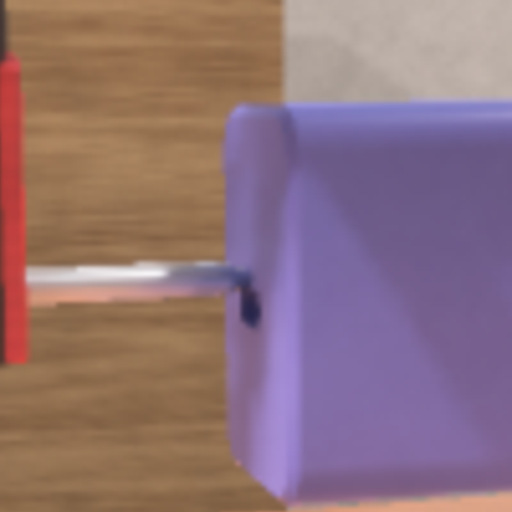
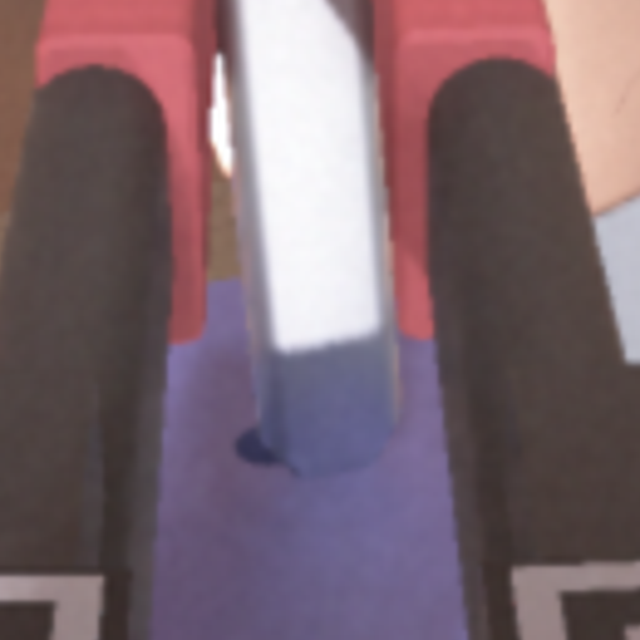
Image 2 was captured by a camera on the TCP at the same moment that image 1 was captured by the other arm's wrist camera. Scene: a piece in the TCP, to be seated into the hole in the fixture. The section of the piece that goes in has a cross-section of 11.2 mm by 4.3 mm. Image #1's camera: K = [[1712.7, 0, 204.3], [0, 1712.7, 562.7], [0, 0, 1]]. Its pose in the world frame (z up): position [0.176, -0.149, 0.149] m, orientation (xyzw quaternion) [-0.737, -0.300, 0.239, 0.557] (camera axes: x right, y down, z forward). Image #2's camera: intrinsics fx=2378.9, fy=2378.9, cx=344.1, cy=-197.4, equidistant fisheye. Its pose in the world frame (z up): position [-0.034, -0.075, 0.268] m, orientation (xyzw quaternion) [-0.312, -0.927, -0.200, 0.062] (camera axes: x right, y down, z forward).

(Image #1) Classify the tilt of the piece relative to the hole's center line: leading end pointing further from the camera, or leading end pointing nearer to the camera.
further
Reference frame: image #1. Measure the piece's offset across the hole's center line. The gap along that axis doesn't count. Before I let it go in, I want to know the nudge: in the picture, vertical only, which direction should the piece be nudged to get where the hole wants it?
Down
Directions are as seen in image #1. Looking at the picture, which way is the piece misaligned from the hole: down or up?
Up
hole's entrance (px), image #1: (249, 307)
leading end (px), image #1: (246, 277)
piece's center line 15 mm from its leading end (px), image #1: (147, 281)
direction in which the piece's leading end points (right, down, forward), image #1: [0.97, -0.08, 0.23]
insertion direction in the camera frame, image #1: [0.98, -0.07, 0.20]
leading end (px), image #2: (334, 464)
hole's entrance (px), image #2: (313, 437)
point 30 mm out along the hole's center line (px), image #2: (294, 103)
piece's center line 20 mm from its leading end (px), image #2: (314, 247)
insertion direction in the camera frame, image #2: [0.04, 0.94, 0.35]
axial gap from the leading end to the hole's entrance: 0.3 mm
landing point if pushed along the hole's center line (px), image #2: (334, 467)
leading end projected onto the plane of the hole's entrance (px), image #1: (248, 277)
